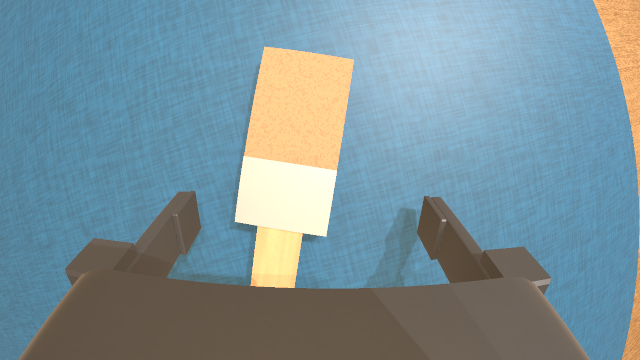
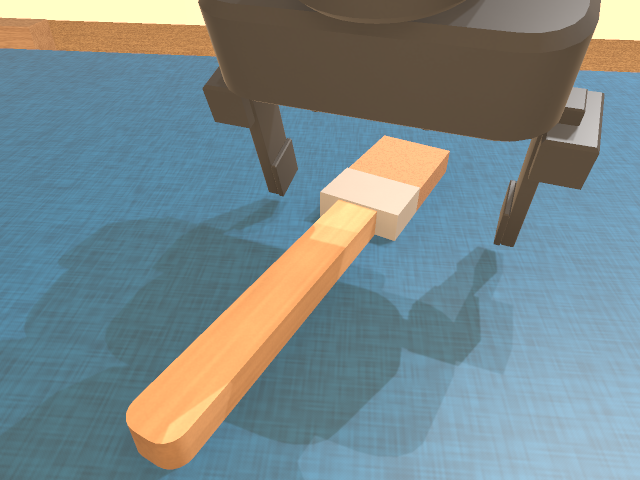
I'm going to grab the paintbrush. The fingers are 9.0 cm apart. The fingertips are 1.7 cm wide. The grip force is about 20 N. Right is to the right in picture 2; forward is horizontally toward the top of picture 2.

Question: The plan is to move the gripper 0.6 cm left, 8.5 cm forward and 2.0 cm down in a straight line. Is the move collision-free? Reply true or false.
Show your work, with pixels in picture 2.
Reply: Path of the gripper's tip: (387, 203) to (358, 155)
Height above the table: 1.2 cm to -0.9 cm
After 3.9 cm, a finger hits the table at (281, 172).
Answer: false
